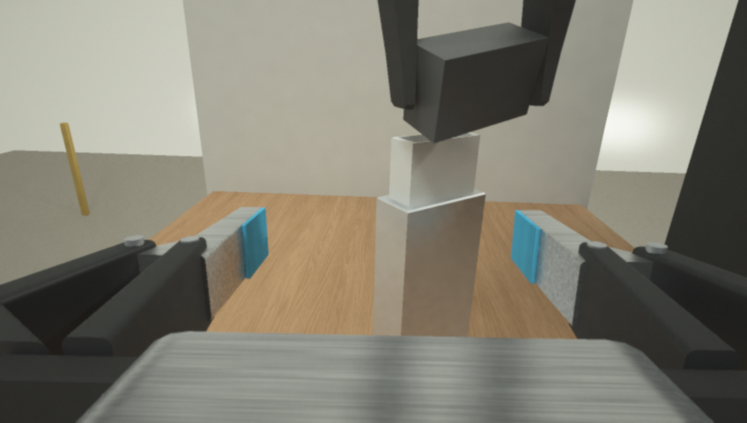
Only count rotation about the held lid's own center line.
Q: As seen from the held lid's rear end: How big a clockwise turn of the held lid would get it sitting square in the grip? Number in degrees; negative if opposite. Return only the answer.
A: 18

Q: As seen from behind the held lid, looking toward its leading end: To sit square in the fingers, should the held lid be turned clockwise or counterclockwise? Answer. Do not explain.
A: clockwise

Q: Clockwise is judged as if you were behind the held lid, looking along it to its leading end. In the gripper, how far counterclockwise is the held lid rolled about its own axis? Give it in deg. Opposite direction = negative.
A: 18

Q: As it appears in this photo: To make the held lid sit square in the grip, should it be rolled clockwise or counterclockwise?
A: clockwise
